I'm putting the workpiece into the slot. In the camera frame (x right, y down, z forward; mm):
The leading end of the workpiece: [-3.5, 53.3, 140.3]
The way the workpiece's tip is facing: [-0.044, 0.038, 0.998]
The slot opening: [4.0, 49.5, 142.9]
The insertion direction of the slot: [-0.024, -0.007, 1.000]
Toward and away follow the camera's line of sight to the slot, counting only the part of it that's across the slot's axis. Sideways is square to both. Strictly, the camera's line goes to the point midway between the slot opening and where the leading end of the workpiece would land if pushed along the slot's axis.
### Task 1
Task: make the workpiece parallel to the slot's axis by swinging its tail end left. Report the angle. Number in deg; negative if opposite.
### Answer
+1.3
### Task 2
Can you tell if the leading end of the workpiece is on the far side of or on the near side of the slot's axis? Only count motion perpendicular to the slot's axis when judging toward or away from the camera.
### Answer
far side
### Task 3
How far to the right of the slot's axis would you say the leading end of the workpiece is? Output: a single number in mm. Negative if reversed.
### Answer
-7.8
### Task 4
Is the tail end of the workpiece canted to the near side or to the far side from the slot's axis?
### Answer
near side
